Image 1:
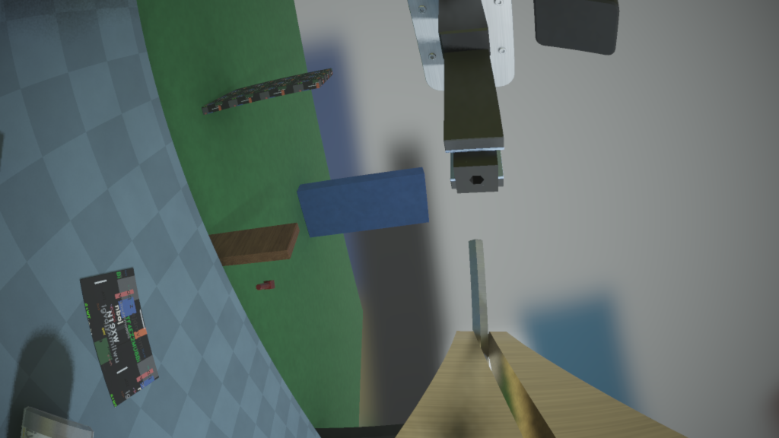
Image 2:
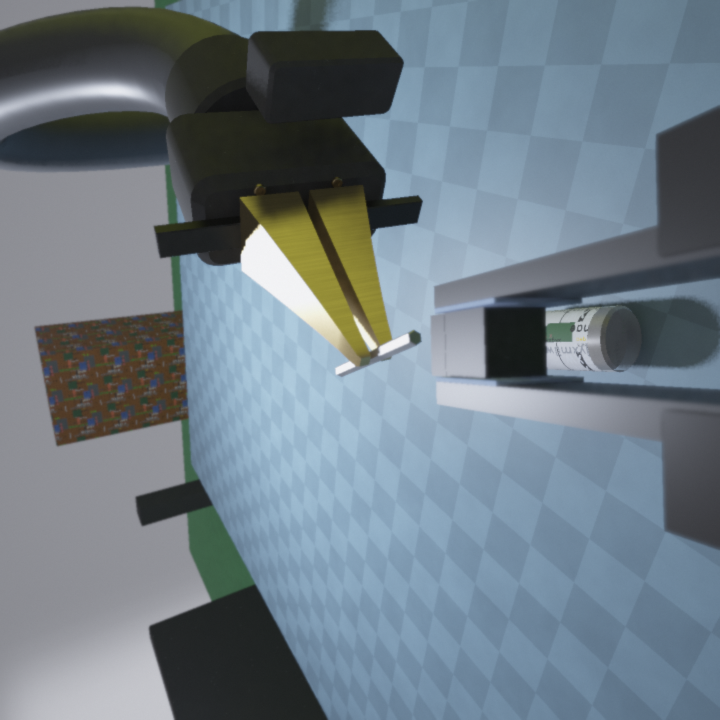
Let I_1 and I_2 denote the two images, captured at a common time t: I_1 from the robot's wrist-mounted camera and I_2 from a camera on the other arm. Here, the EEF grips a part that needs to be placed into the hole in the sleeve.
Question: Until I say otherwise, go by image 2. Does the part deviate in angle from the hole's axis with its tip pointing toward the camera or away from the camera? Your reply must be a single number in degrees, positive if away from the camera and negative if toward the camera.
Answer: 4
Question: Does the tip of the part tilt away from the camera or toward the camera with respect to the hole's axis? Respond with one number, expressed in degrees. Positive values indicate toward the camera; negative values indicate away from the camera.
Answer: -4
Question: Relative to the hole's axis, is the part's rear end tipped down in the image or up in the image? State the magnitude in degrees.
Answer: Down, 10°
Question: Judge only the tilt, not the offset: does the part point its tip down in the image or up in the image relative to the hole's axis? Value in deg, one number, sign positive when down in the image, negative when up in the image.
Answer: -10
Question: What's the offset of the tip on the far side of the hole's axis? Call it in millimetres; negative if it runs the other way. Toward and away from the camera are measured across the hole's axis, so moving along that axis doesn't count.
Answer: 1.1
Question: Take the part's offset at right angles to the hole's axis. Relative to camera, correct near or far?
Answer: Near
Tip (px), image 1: (475, 241)
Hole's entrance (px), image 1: (476, 179)
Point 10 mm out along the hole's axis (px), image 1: (477, 202)
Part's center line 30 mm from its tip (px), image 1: (480, 338)
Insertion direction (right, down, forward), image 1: [0.12, -0.83, 0.54]
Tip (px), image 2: (415, 337)
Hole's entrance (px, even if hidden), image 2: (458, 344)
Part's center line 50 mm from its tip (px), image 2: (354, 365)
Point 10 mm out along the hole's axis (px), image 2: (439, 345)
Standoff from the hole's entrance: 27.1 mm
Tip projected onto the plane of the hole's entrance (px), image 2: (461, 333)
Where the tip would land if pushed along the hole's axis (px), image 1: (473, 174)
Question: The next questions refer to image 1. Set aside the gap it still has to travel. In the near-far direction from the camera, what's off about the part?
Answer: It's too near the camera.
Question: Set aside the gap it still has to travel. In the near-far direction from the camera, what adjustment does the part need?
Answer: Move it farther from the camera.
